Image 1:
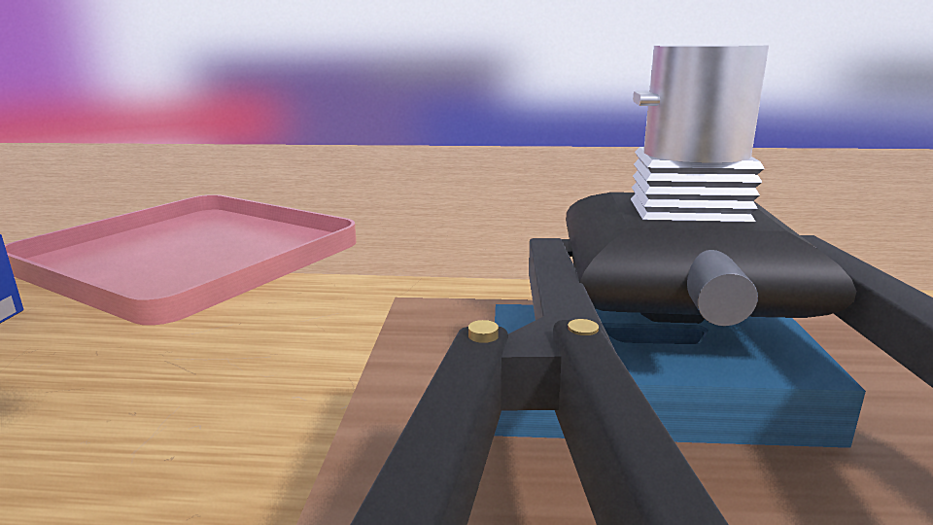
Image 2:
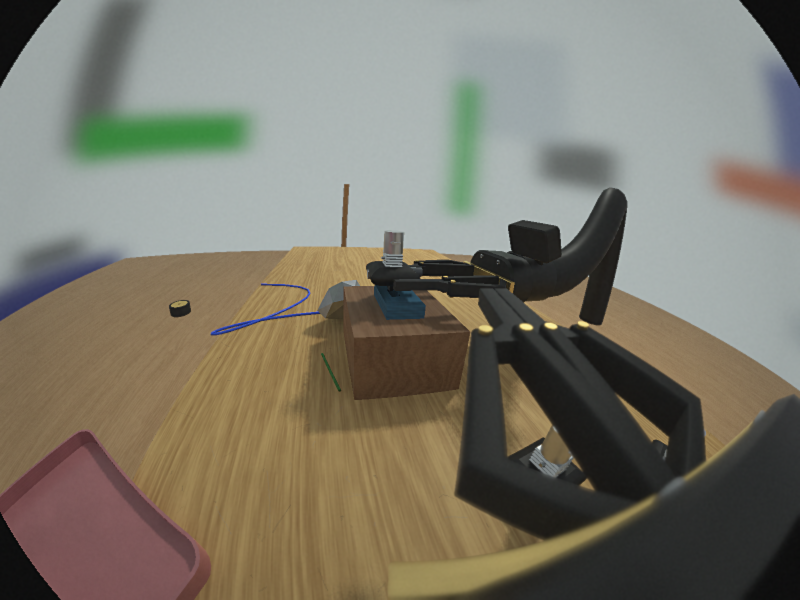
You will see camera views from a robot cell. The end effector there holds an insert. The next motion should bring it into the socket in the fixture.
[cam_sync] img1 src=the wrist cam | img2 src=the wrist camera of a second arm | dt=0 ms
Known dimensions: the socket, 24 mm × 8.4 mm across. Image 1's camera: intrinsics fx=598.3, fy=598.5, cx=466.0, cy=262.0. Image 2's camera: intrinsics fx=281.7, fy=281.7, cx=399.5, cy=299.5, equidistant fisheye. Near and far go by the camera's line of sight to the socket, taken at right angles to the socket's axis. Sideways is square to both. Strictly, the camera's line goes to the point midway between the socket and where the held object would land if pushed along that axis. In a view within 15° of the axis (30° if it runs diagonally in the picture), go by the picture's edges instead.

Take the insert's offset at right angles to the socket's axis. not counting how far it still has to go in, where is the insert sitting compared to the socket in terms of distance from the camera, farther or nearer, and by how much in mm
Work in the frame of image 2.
farther, 4 mm
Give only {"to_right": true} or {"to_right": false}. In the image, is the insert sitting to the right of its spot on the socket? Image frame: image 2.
{"to_right": false}
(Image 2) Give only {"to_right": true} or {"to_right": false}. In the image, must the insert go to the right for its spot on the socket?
{"to_right": true}
